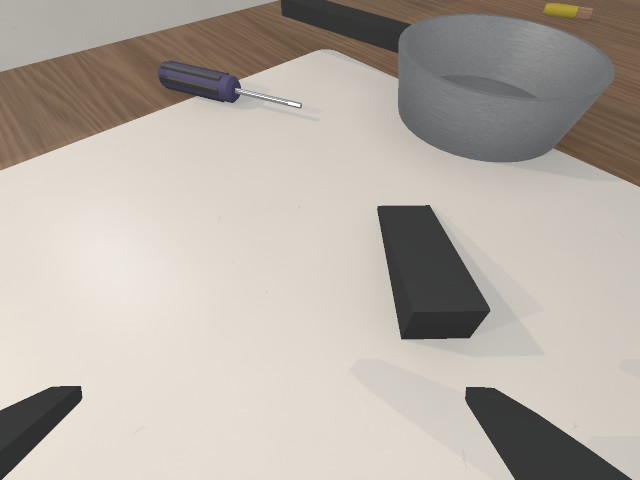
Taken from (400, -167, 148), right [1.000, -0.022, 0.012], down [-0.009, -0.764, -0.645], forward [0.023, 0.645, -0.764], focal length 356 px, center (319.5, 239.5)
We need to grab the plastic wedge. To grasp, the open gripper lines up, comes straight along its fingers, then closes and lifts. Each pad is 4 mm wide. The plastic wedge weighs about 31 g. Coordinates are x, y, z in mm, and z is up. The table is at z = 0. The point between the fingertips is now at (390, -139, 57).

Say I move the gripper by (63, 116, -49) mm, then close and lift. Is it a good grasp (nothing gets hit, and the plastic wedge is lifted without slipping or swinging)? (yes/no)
no
